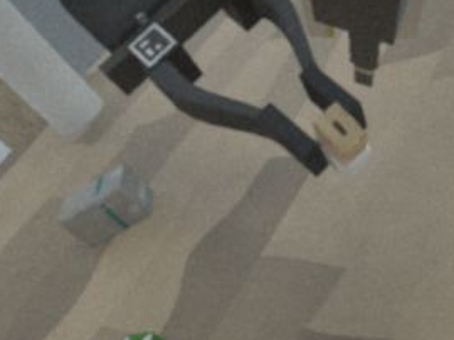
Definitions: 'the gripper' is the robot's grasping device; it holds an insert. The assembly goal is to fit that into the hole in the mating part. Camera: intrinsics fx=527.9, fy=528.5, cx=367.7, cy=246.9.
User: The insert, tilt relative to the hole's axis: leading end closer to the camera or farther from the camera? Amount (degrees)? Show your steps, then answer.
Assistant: If it were straight, the insert would be seen about 23° from end-on
It's seen about 19° from end-on
Its rear end leans 23 - 19 = 4° closer to the camera, so its leading end points farther from the camera
Answer: farther, 4°
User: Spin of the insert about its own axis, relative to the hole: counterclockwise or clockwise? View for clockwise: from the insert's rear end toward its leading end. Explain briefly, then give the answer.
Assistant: Across its leading end, its midline runs from [354, 79] to [372, 85]
Matched to the hole, that would run from [356, 75] to [370, 89]
So it's rolled about 30° counterclockwise
Answer: counterclockwise
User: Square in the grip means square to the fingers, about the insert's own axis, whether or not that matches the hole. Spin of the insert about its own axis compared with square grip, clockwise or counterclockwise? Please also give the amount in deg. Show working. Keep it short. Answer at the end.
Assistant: Across its leading end, its midline runs from [354, 79] to [372, 85]
Square in the fingers, that would run from [353, 82] to [373, 83]
So it's rolled about 17° clockwise
Answer: clockwise, 17°
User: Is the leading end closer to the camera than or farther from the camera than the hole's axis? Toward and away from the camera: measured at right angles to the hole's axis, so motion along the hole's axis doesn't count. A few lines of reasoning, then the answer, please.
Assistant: Leading end at [363, 82], hole at [339, 128]
Gap along the axis ≈ 20.9 mm
Pushed straight in, it lands at [363, 107]
Its miss has a component of 18.6 px farther from the camera
Scale that way ≈ 2.78 px/mm
Offset = 18.6 / 2.78 = 6.7 mm
Answer: farther
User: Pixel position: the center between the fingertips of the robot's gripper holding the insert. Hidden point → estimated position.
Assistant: [362, 32]
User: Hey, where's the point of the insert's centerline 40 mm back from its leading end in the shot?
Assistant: [364, 23]
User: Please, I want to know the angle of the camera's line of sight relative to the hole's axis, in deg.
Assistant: 19°
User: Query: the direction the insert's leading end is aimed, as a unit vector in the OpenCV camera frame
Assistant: [-0.02, 0.04, 1.00]
